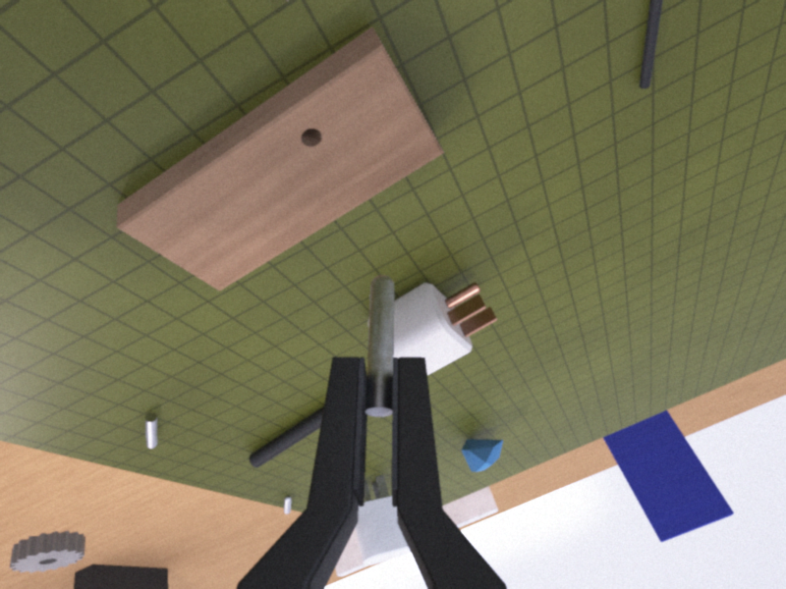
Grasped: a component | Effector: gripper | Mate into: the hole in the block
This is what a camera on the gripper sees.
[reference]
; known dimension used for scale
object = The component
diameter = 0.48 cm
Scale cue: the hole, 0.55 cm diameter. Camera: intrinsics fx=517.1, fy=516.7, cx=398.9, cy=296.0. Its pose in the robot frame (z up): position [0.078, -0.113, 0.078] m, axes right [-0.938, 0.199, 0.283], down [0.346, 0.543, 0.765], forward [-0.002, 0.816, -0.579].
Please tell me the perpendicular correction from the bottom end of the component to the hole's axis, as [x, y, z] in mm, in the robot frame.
[5.2, 0.3, 0.0]
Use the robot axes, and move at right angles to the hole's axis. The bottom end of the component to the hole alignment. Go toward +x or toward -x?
+x
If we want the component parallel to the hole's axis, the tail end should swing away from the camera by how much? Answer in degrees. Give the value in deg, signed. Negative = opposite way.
-2
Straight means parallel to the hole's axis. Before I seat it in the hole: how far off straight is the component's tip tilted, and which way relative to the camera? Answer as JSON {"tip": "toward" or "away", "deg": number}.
{"tip": "toward", "deg": 2}
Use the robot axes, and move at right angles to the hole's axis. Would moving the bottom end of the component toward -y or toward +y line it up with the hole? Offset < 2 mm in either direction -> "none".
none
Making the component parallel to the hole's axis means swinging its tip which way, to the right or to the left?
Left
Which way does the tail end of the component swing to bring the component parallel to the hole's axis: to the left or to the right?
Right
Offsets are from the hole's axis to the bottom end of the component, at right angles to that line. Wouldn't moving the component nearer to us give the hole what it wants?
No
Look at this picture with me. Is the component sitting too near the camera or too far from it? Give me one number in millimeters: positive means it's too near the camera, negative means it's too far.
+0.6 mm
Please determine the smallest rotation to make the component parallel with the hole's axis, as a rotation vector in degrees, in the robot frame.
[1, -17, 0]
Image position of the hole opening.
(311, 137)
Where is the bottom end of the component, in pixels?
(382, 277)
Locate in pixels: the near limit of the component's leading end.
(381, 274)
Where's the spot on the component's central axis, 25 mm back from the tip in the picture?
(379, 395)
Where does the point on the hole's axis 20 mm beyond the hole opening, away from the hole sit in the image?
(327, 187)
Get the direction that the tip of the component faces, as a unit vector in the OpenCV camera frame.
[0.00, -0.85, 0.53]
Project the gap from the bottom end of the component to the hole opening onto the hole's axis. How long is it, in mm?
51.1 mm
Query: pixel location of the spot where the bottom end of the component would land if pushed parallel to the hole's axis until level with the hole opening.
(330, 129)
